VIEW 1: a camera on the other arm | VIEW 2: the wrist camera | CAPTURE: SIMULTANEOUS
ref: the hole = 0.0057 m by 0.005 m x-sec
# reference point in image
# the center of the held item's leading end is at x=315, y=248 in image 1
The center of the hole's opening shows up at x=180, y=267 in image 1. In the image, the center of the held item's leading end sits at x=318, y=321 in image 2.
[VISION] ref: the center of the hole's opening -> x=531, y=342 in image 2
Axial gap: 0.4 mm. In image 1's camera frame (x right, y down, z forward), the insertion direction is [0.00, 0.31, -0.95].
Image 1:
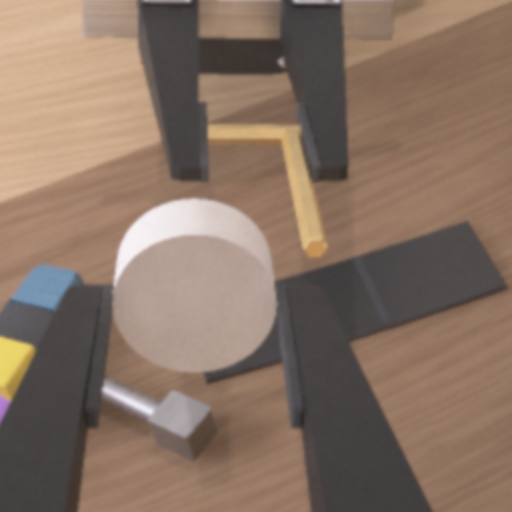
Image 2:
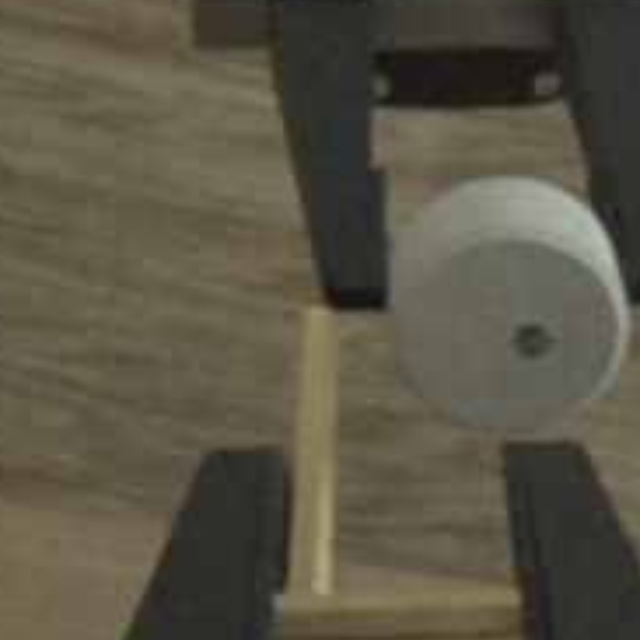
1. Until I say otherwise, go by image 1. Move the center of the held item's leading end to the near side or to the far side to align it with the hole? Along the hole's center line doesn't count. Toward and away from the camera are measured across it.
Far side

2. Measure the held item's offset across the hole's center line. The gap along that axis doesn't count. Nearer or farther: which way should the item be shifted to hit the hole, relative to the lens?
Farther

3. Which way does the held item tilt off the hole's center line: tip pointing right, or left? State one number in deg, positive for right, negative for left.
0
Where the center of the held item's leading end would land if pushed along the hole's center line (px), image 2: x=318, y=319
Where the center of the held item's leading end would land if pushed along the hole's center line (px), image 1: x=315, y=249
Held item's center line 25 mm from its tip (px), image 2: x=312, y=425
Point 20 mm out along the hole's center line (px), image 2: x=545, y=422

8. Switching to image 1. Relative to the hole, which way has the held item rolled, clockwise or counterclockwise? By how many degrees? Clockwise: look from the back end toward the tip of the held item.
Counterclockwise, 1°
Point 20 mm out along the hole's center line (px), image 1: x=181, y=221
